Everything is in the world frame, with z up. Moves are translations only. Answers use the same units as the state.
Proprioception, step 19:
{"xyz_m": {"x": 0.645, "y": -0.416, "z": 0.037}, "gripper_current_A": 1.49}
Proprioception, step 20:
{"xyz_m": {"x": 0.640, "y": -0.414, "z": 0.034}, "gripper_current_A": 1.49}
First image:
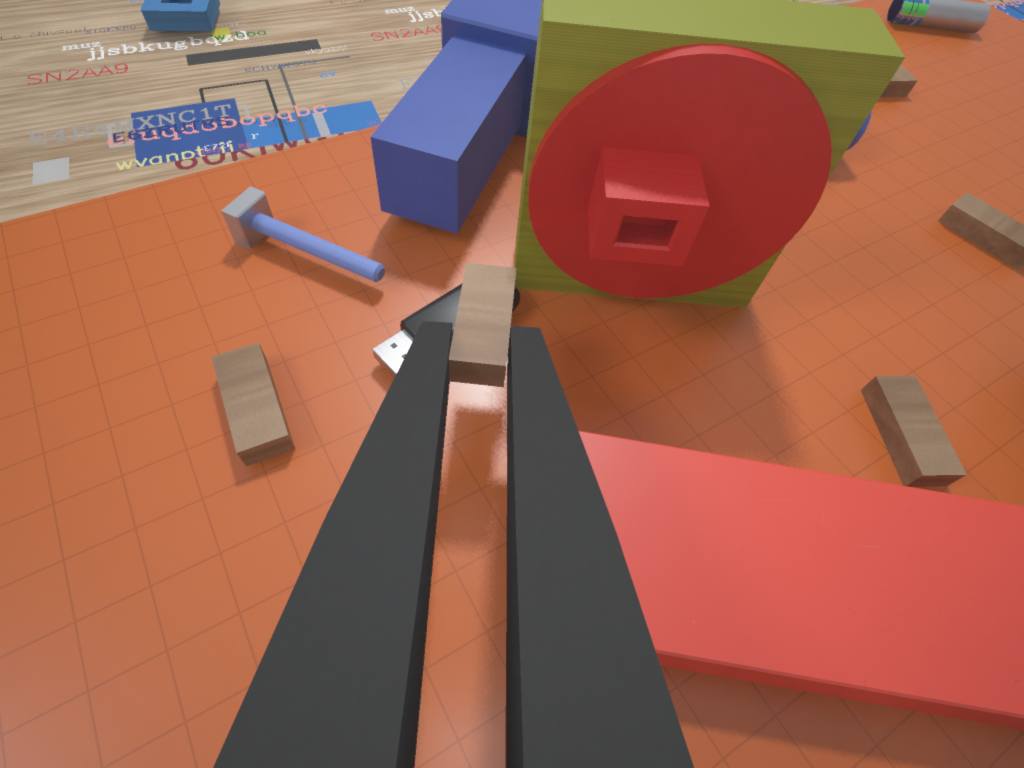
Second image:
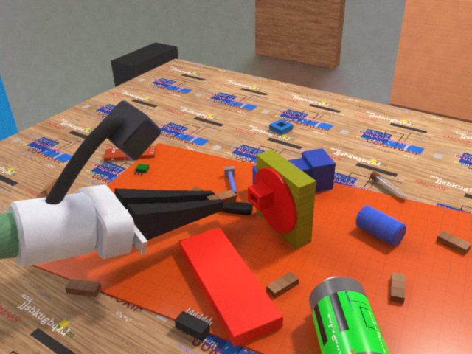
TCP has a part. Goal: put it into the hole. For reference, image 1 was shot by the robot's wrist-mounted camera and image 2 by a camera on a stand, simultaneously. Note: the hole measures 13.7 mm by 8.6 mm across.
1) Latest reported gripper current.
1.49 A

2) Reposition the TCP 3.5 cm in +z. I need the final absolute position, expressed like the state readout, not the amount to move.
{"x": 0.640, "y": -0.414, "z": 0.069}
